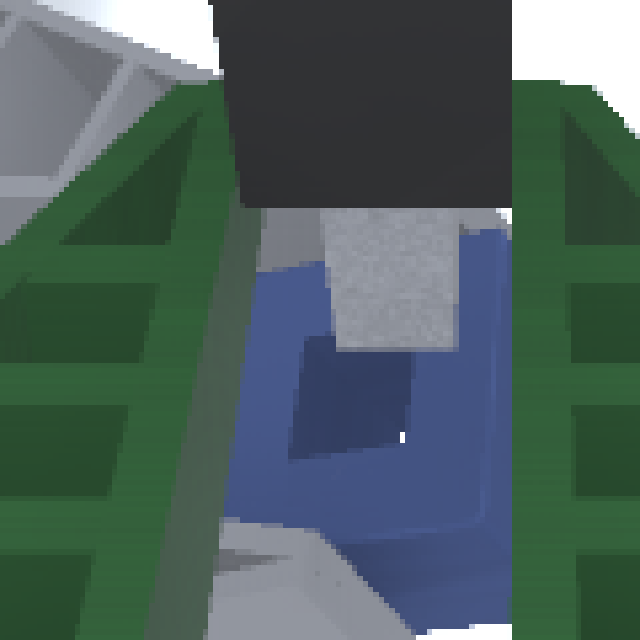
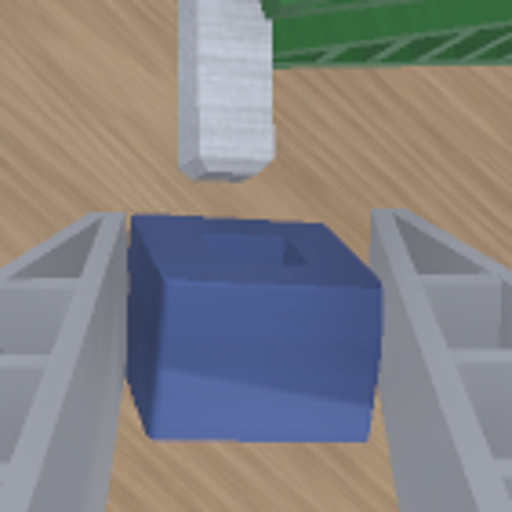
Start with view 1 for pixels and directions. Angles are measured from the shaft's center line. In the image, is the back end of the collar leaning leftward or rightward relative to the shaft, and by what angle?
Rightward, 24°
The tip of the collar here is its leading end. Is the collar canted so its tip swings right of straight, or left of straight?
Left
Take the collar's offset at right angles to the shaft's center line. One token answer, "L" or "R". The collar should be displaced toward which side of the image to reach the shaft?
R
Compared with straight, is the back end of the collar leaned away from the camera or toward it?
Toward the camera
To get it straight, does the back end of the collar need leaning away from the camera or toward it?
Away from the camera
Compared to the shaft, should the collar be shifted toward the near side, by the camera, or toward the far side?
Toward the far side, 1.3 mm.
